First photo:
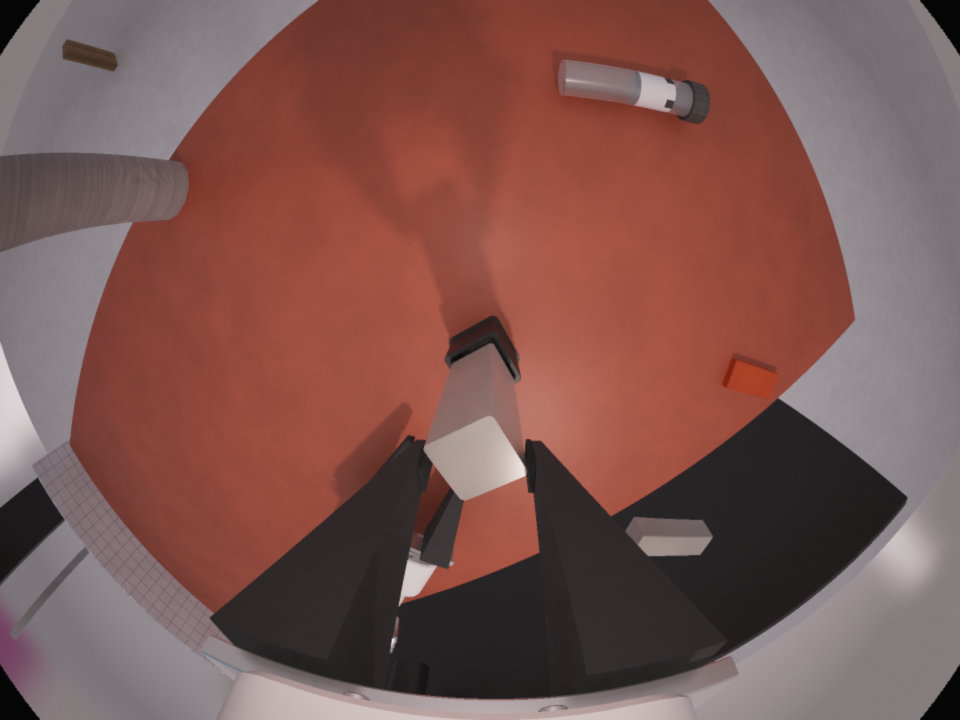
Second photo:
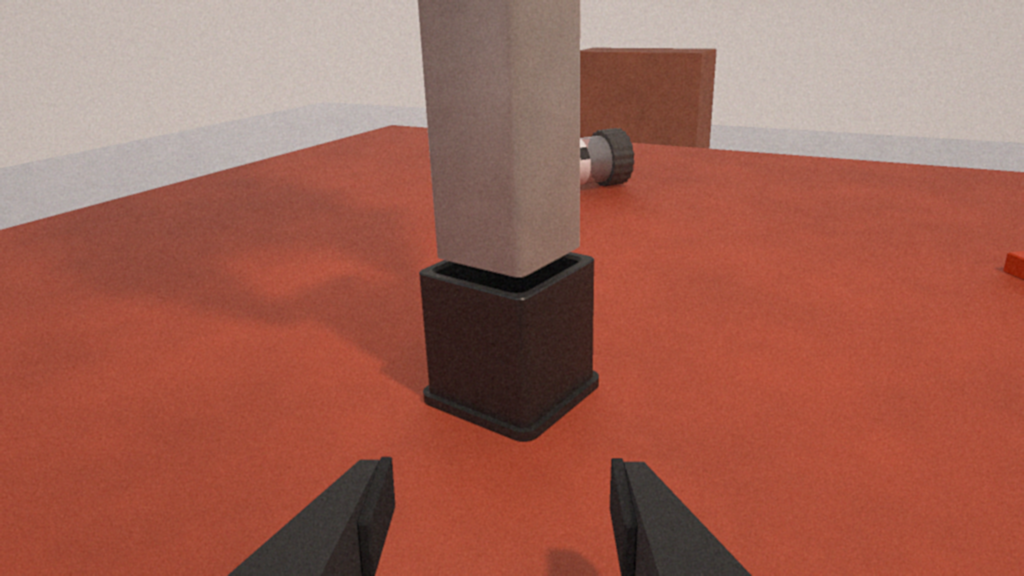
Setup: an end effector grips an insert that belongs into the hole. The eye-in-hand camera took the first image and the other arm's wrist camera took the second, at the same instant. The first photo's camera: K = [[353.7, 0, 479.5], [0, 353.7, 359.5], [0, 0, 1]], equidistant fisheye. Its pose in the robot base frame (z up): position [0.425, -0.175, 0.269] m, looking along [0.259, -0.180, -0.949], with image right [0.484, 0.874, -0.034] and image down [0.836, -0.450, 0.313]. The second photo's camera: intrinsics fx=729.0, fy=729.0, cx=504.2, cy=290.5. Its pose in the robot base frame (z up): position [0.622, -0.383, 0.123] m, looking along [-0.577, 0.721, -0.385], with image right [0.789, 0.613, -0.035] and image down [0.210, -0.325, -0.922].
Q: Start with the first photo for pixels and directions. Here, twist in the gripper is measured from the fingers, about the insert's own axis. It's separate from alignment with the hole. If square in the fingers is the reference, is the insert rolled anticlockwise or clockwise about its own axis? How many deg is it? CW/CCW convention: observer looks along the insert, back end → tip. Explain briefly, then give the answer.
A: Across its tip, its midline runs from [462, 384] to [504, 362]
Square in the fingers, that would run from [459, 373] to [507, 373]
So it's rolled about 29° anticlockwise
Answer: 29 degrees anticlockwise
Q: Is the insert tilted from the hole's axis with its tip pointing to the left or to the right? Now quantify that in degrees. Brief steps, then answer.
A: Tip at [483, 373]
50 mm back along its center line: [480, 406]
If it were straight, that would be at [480, 406]
The difference has a component of 0.1 px to the left
At about 1.88 px/mm, that's 0.1 / 1.88 = 0.1 mm
Its back end leans asin(0.1 / 50) = 0° that way
Answer: 0 degrees
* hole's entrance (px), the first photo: [483, 369]
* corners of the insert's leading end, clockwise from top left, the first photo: [450, 364], [492, 341], [515, 382], [474, 403]
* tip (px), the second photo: [509, 251]
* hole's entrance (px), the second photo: [507, 264]
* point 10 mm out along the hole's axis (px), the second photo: [506, 233]
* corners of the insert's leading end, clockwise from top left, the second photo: [433, 257], [499, 228], [582, 245], [521, 278]
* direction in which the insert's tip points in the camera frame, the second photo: [0.04, 0.92, 0.38]
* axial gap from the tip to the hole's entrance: 4.7 mm
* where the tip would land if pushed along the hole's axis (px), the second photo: [509, 265]
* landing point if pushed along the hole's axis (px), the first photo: [483, 371]
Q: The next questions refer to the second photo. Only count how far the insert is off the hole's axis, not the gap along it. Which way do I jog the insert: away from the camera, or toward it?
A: away
